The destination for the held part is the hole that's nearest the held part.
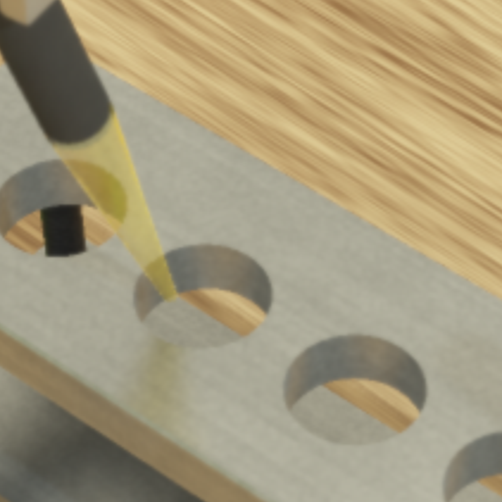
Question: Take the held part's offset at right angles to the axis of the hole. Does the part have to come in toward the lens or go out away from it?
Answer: out
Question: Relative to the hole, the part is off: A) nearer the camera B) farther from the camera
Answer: A
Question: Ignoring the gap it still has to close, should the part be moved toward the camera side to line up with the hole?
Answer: No
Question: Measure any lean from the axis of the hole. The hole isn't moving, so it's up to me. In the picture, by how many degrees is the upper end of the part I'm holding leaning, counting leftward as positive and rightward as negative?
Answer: 13°
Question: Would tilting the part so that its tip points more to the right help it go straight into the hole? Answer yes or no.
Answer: no
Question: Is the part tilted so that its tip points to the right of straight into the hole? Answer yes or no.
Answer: yes
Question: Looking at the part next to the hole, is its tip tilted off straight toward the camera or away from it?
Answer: Its tip is tilted off away from the camera.
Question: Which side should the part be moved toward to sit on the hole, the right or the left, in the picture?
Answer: right
